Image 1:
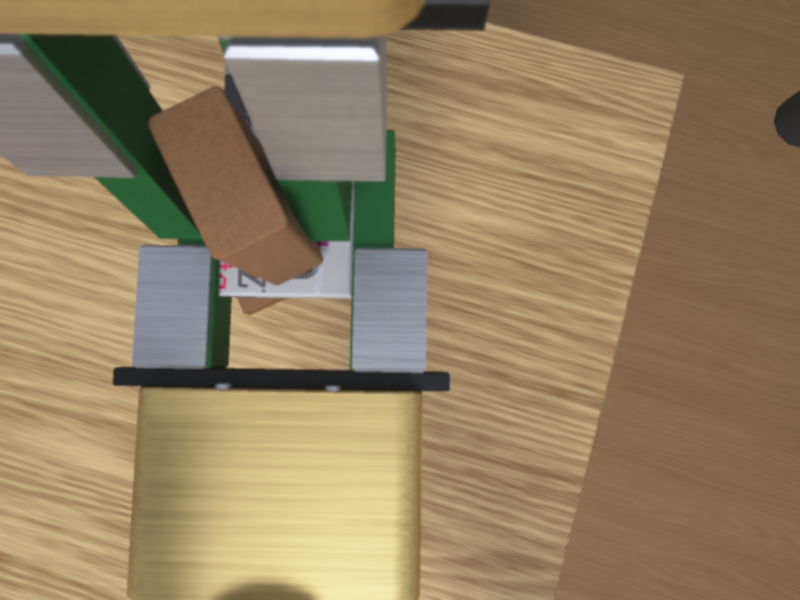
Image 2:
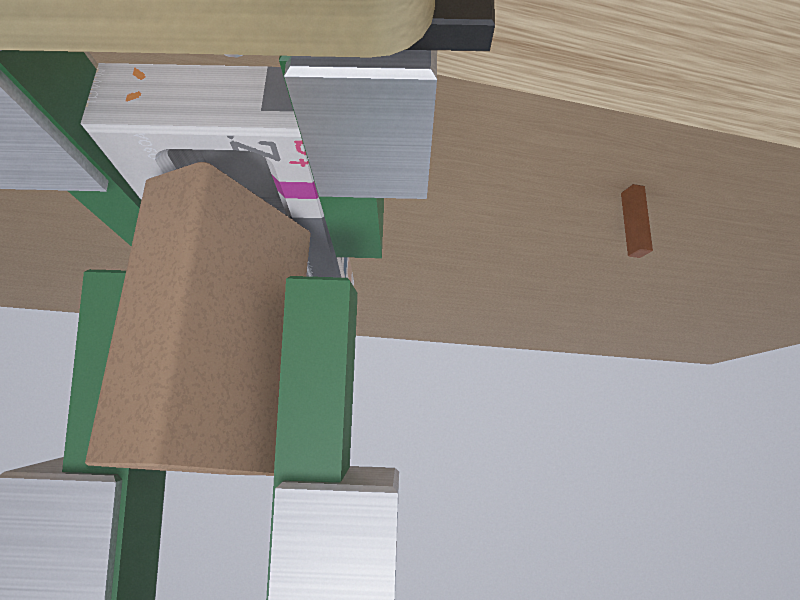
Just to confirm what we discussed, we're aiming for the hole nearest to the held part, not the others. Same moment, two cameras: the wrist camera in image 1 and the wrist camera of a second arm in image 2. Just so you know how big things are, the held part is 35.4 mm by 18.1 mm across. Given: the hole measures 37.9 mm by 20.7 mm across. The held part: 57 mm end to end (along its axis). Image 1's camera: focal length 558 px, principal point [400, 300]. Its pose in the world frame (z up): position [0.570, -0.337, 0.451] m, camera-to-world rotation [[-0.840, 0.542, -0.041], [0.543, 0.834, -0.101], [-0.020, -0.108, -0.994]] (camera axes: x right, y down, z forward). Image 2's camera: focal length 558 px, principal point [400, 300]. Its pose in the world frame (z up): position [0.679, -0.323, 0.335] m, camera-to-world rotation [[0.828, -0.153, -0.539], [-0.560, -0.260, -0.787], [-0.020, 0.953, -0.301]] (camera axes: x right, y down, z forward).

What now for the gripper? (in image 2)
Tilt the held part's back end 3 degrees towards the camera, pivoting on its tip. Roll it 28 degrees clockwise, as seen from its back end. Move the held part 4.6 mm away from the camera. Then guide it straight in.
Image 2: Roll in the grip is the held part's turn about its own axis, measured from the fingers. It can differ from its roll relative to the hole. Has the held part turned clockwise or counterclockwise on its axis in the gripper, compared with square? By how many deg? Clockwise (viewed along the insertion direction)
28 degrees counterclockwise
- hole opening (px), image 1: [283, 214]
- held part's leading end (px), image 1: [275, 225]
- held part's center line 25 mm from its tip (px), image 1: [255, 206]
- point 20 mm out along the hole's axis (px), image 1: [267, 201]
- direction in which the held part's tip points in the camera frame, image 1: [0.00, 0.08, 1.00]
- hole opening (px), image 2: [236, 205]
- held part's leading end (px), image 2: [235, 208]
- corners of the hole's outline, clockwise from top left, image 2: [160, 154], [261, 156], [294, 243], [217, 241]
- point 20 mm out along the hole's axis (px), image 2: [223, 282]
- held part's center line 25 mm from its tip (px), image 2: [219, 313]
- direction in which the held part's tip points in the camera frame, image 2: [0.04, -0.94, 0.33]
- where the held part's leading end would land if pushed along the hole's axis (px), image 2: [237, 195]
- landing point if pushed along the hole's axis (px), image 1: [278, 227]
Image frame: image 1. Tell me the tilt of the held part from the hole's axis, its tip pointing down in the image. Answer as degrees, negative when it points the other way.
+3
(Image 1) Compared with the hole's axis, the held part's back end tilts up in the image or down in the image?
up
